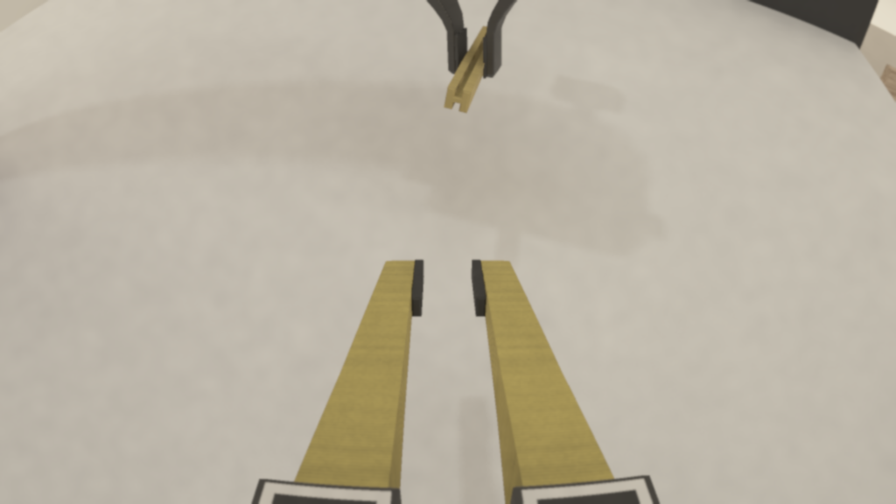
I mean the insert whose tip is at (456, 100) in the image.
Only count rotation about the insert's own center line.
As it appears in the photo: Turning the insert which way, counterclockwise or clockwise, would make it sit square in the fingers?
counterclockwise

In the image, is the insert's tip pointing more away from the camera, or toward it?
toward

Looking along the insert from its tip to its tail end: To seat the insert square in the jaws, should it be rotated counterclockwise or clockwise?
counterclockwise
